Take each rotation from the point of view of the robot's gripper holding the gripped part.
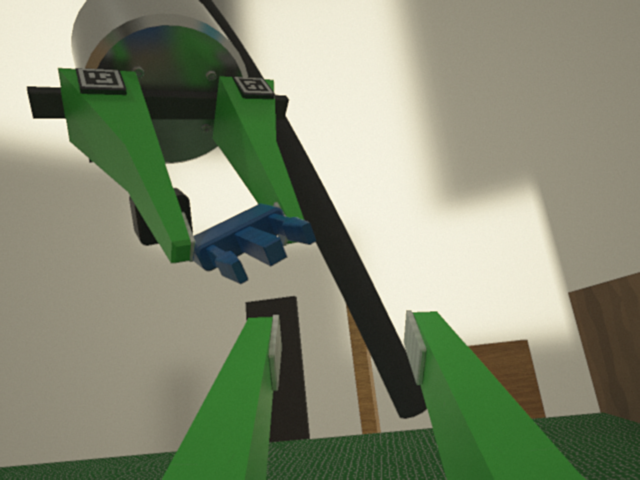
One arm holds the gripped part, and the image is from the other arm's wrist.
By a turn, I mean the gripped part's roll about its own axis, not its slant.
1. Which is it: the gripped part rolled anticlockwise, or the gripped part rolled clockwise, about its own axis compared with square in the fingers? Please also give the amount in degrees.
19 deg clockwise
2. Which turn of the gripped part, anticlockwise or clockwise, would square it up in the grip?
anticlockwise
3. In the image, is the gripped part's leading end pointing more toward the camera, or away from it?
toward
